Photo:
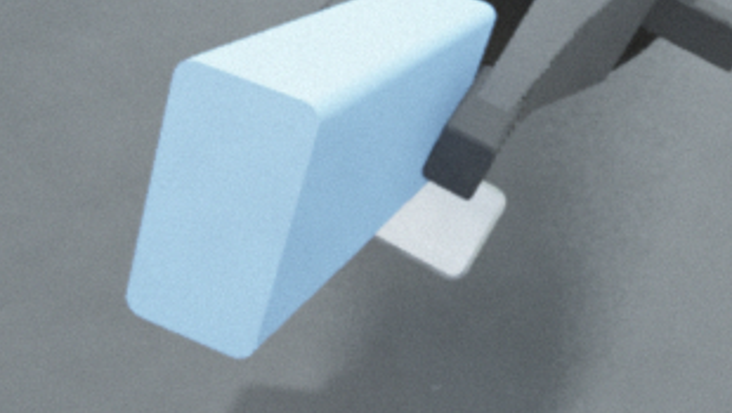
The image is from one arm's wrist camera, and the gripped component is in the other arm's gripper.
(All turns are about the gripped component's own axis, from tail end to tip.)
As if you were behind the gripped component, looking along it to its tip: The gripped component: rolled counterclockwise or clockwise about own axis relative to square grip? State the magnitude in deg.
Clockwise, 9°
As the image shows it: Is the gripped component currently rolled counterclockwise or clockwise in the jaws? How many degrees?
Counterclockwise, 9°
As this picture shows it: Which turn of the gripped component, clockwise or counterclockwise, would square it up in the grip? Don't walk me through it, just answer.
Clockwise
